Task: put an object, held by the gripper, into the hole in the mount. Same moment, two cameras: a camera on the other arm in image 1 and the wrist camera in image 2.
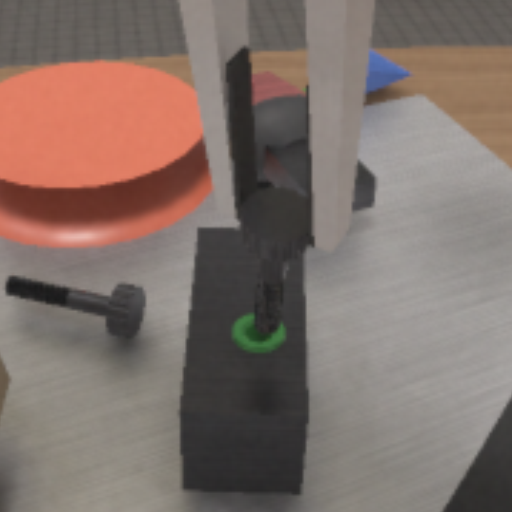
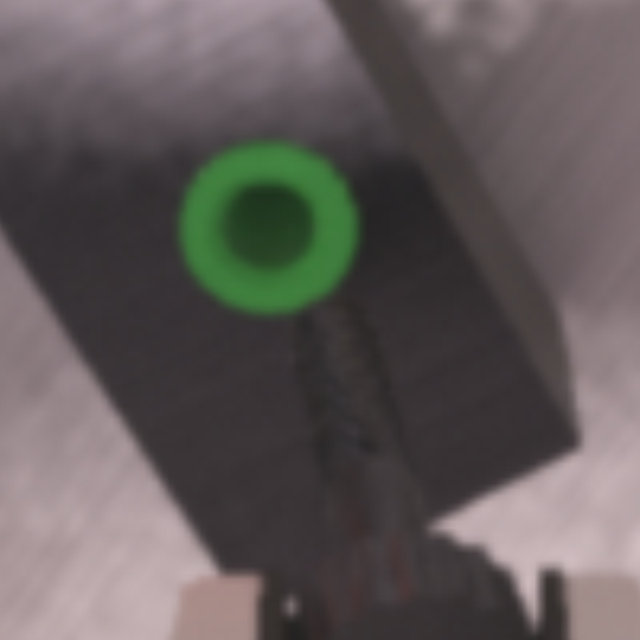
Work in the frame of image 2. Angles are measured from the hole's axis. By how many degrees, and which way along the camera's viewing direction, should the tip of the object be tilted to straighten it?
12° away from the camera

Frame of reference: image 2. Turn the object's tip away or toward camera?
away

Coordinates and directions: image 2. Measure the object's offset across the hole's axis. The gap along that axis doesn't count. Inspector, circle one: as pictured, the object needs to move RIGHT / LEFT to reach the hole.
Left

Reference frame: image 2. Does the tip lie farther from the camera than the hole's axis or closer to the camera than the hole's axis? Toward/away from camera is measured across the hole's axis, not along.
Farther

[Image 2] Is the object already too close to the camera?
No

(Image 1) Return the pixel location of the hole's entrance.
(258, 330)

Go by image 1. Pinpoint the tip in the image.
(266, 324)

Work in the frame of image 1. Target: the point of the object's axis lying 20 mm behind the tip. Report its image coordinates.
(272, 270)

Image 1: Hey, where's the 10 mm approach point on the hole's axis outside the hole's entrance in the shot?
(260, 297)

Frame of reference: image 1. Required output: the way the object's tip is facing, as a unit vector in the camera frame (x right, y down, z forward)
[-0.04, 0.56, 0.83]

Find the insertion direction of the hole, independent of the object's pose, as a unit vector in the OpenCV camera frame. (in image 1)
[-0.02, 0.76, 0.65]

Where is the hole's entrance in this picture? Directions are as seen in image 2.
(268, 230)

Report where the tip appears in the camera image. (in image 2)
(330, 329)

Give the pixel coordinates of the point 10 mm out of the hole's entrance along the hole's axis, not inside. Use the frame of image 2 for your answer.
(261, 277)

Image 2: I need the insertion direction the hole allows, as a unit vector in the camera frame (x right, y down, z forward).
[0.01, -0.43, 0.90]

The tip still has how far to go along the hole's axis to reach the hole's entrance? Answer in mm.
7.3 mm

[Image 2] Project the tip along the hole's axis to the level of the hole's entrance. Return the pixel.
(333, 292)

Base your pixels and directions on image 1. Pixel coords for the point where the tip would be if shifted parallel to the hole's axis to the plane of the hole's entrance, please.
(265, 348)

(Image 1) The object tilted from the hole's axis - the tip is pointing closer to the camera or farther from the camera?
Farther
